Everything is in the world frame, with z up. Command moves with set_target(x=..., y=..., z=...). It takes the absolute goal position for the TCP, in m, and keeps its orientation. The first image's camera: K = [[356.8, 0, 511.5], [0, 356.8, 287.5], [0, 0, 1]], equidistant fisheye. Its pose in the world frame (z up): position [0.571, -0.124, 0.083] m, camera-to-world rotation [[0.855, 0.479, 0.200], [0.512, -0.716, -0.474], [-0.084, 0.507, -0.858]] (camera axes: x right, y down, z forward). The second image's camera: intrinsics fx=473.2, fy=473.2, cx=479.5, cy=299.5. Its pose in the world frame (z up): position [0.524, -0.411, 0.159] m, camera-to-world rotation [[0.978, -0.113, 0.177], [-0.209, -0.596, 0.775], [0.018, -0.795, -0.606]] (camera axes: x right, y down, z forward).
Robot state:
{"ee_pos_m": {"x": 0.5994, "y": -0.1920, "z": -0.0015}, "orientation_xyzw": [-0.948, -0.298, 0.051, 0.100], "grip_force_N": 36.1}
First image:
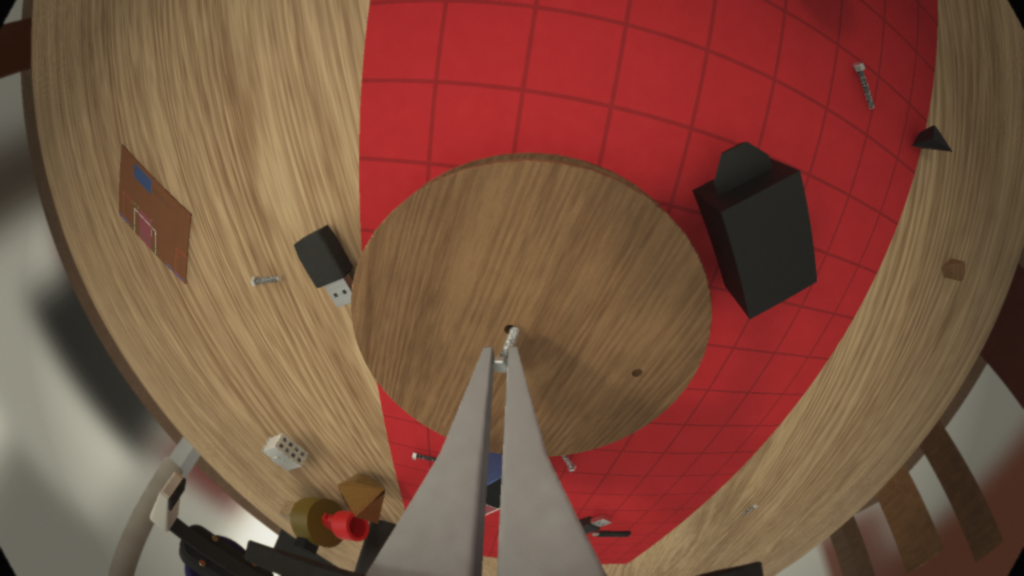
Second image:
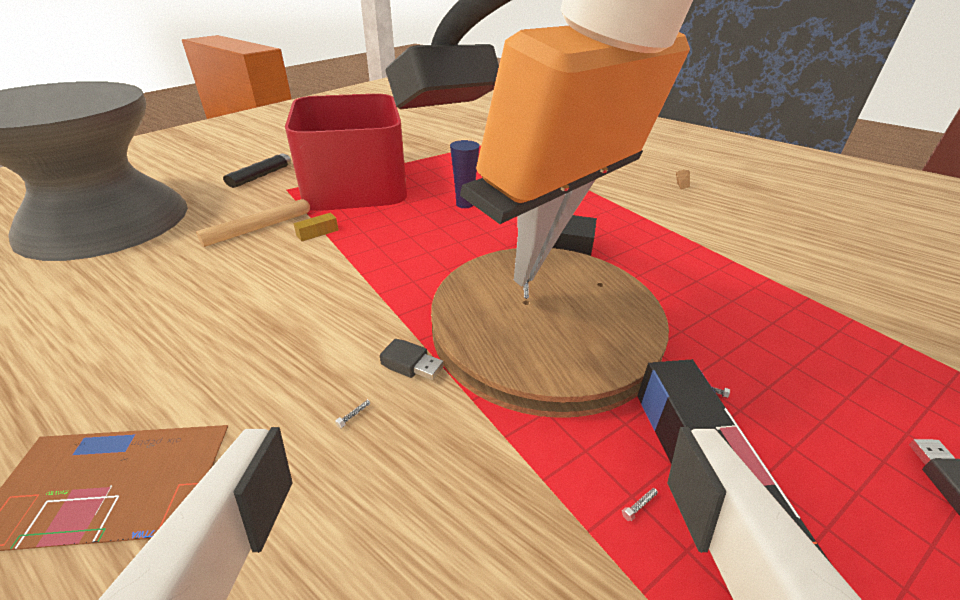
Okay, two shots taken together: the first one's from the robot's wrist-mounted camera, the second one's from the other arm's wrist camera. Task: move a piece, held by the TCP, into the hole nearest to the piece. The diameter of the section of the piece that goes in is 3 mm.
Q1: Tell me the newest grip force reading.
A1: 36.1 N

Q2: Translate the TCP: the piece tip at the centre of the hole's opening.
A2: set_target(x=0.5987, y=-0.1944, z=-0.0039)

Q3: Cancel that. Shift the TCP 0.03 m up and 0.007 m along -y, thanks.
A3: set_target(x=0.5994, y=-0.1990, z=0.0285)
